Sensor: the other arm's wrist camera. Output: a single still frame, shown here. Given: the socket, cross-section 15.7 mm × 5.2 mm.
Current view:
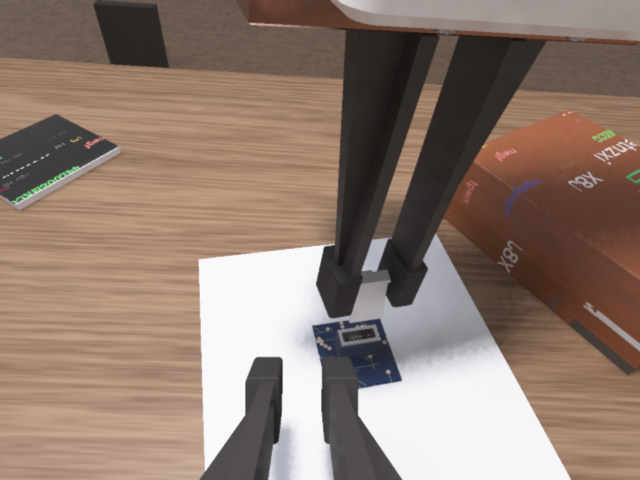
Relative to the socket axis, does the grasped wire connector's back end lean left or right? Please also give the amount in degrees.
left, 4 deg
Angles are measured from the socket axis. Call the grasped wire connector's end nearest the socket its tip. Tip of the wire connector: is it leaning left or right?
Right.
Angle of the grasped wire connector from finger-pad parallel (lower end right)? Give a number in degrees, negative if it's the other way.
12
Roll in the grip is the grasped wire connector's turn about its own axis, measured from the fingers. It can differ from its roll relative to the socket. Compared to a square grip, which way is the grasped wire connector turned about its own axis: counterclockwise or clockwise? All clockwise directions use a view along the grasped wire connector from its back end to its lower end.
clockwise
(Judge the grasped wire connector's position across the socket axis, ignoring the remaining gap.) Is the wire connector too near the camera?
Yes
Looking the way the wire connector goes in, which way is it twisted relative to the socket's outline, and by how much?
Clockwise, 3°
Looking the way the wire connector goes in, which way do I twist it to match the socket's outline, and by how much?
Counterclockwise, 3°
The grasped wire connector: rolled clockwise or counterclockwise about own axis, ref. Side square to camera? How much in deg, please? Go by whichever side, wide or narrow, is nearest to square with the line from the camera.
counterclockwise, 16 deg
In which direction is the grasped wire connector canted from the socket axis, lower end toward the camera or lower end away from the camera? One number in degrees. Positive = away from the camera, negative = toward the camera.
5
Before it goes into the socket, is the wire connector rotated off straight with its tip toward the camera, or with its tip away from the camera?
It's rotated with its tip away from the camera.
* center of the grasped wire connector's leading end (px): x=364, y=316
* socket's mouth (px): x=358, y=335
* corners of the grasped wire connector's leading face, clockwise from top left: x=347, y=314, x=380, y=309, x=382, y=318, x=349, y=323
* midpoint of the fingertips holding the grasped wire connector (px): x=363, y=294
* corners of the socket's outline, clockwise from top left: x=341, y=332, x=373, y=327, x=376, y=337, x=344, y=342
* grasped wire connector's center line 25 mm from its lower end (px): x=367, y=284
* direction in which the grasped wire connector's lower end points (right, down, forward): [0.04, 0.65, 0.76]
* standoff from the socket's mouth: 18.1 mm
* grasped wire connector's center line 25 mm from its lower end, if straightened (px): x=373, y=281
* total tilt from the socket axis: 6 deg
